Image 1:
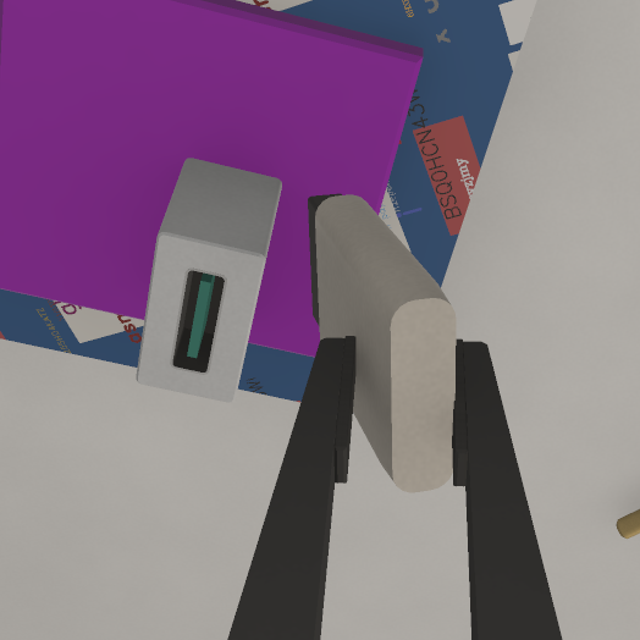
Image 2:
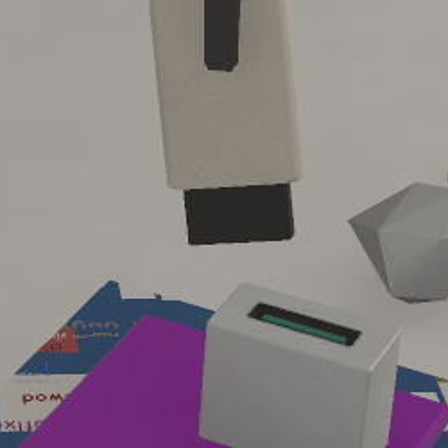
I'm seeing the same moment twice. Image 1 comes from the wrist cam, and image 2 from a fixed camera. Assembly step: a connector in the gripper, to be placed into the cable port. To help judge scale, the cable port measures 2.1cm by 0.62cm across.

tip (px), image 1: (327, 256)
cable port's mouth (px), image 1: (197, 323)
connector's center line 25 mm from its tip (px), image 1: (365, 313)
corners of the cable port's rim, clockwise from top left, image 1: (188, 269), (225, 277), (206, 373), (171, 366)
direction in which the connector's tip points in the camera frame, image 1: [-0.27, -0.41, 0.87]
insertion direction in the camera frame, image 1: [0.03, -0.61, 0.79]
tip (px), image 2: (241, 240)
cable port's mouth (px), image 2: (304, 324)
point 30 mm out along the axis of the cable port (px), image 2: (317, 185)
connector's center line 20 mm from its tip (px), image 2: (232, 141)
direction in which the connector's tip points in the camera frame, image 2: [0.12, 0.98, 0.14]
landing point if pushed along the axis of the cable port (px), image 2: (240, 253)
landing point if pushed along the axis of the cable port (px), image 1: (328, 246)
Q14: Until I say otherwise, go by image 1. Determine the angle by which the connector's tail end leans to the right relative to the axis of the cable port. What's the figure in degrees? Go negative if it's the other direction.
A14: 14
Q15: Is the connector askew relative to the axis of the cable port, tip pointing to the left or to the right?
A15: left
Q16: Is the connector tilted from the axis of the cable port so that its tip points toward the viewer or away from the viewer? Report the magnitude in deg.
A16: away, 16°
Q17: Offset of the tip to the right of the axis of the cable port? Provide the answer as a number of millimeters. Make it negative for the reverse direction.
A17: 18.5
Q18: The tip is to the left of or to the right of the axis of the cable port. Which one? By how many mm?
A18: right, 18.5 mm
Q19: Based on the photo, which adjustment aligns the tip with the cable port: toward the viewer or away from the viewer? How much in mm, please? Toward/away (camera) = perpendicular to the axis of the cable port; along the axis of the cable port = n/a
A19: away, 20.9 mm
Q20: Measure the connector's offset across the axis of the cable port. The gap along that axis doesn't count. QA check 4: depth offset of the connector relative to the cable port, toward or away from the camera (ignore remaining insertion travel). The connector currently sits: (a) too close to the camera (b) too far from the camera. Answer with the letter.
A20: a
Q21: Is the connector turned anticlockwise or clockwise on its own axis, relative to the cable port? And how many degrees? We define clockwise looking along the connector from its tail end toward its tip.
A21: anticlockwise, 13°
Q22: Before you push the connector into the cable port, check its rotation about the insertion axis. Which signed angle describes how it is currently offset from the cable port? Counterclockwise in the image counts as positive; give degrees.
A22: +13°
